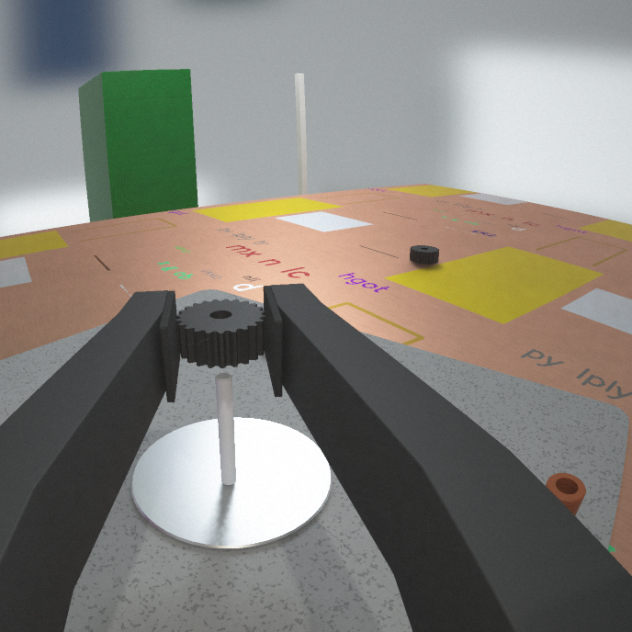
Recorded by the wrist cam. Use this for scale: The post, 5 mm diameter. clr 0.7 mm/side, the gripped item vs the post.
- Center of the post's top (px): (223, 375)
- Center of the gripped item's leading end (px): (222, 347)
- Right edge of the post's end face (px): (230, 375)
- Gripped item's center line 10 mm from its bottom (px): (220, 316)
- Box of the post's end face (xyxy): [217, 372, 230, 379]
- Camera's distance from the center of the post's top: 14.4 cm
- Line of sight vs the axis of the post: 60.8 deg
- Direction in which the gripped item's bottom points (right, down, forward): [0.05, 0.95, 0.31]
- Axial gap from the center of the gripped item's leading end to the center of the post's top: 8 mm
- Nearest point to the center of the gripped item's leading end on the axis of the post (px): (222, 351)
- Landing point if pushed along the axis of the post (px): (223, 371)
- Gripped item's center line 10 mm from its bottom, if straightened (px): (220, 316)
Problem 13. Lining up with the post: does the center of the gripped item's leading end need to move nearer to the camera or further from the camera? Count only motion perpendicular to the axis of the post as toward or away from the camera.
Nearer
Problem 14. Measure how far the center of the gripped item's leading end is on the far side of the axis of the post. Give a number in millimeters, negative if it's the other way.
3
